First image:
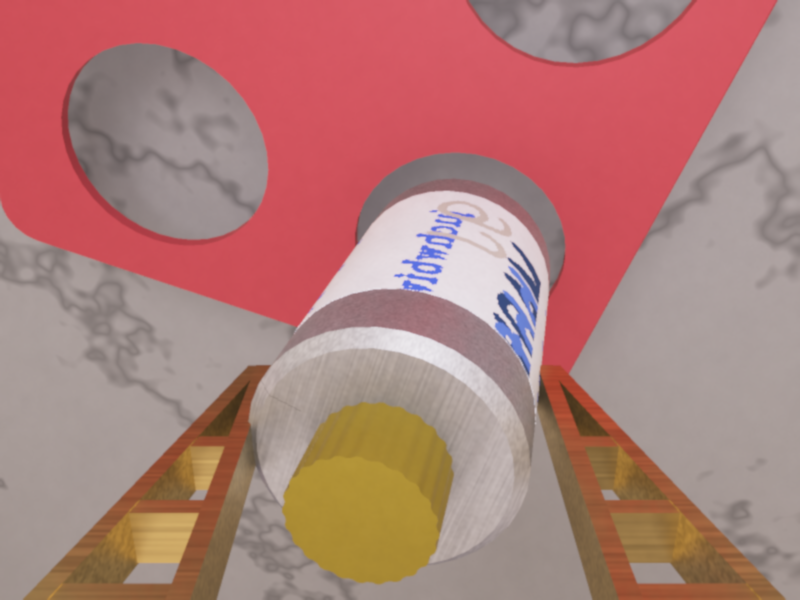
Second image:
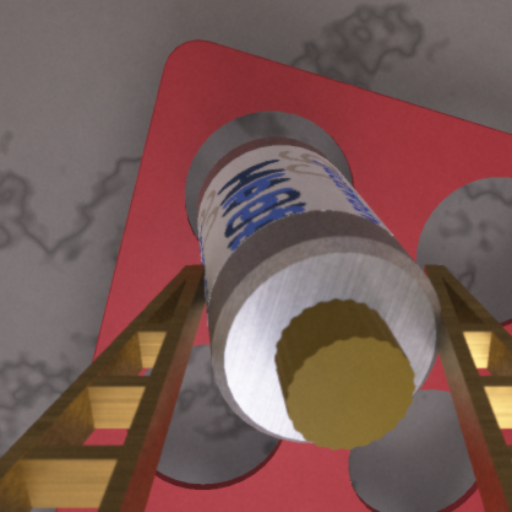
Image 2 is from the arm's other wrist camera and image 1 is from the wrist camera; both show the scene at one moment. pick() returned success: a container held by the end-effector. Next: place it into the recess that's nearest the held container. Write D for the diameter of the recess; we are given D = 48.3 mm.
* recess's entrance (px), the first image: [458, 251]
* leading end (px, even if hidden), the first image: [456, 266]
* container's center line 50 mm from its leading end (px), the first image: [411, 384]
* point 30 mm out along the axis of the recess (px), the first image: [443, 327]
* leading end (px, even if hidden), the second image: [272, 208]
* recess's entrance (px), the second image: [271, 197]
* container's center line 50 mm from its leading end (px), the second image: [308, 293]
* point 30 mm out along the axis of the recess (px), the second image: [282, 221]
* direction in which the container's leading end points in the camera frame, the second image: [-0.20, -0.35, 0.91]
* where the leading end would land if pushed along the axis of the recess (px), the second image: [269, 202]
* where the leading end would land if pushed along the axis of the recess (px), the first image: [460, 246]

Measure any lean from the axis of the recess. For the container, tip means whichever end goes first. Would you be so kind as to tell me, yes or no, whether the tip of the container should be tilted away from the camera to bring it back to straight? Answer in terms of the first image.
No

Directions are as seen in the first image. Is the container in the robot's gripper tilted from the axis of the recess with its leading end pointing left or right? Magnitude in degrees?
right, 4 degrees

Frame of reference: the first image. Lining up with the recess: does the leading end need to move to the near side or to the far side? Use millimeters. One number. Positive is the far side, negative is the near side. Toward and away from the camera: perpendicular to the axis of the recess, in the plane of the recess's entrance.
1.4

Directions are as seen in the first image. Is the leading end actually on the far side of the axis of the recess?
no

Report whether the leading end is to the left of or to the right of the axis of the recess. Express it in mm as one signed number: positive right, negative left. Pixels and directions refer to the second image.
-0.4
